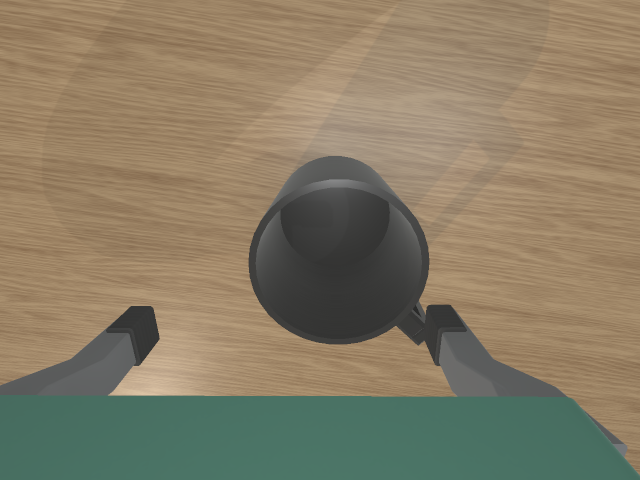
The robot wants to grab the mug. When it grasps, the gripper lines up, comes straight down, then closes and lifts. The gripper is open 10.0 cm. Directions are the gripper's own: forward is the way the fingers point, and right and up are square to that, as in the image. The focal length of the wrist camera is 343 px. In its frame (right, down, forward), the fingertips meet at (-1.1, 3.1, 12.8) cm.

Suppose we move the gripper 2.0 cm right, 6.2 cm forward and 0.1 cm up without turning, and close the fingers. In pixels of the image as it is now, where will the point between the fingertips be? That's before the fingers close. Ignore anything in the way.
(338, 255)

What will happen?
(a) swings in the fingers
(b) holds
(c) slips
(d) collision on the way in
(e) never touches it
b

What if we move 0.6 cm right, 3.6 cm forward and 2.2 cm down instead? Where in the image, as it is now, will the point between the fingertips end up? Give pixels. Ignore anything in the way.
(310, 319)

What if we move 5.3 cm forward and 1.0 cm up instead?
(300, 246)
